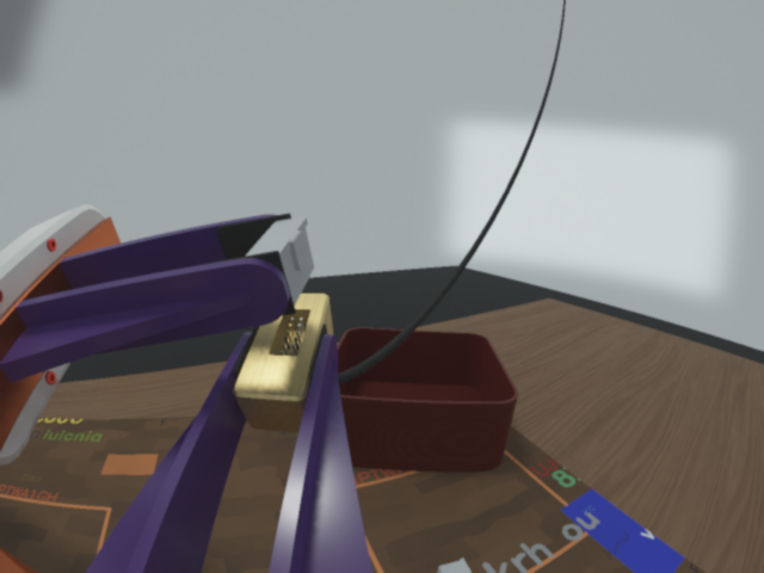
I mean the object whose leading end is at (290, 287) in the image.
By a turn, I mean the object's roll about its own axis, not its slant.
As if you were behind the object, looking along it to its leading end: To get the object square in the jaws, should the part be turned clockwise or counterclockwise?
Counterclockwise

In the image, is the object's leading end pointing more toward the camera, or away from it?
Away
